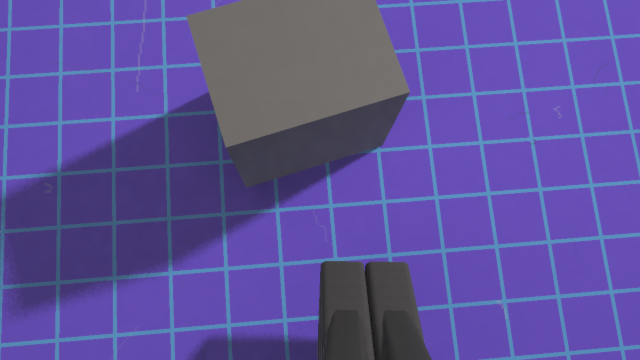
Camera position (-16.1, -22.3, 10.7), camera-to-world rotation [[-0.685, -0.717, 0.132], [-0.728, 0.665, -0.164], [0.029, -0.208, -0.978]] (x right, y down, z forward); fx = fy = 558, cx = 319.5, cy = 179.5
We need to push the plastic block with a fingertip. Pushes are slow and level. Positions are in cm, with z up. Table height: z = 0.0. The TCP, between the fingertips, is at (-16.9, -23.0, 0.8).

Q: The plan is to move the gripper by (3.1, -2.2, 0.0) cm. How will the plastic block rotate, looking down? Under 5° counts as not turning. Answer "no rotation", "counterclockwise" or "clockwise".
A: counterclockwise

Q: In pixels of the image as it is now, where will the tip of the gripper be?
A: (330, 100)

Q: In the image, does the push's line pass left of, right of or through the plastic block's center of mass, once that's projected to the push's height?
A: Right of it

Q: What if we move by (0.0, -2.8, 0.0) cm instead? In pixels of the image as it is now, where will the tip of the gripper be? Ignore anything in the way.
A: (469, 197)
